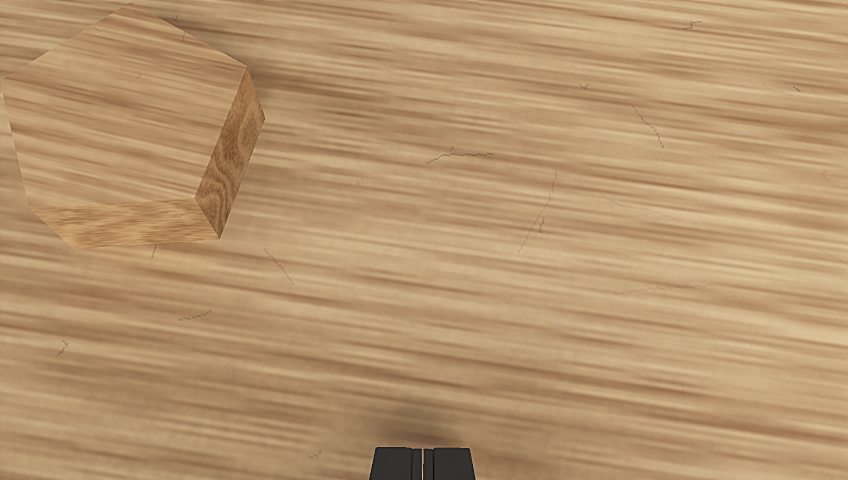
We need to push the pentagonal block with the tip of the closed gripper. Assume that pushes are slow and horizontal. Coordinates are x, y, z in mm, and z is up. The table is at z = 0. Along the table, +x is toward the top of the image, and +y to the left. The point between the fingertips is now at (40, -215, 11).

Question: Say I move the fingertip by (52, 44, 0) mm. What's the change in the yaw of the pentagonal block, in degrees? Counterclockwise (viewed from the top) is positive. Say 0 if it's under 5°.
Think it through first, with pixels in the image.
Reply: The push goes from (422, 478) to (173, 169).
In the image, it goes mostly up.
The center of mass is at (137, 133). Projected to the push's height, it's at (133, 126).
The push's line passes through the center of mass.
Pushing up, through the center of mass, slides it with almost no turn.
Answer: 0
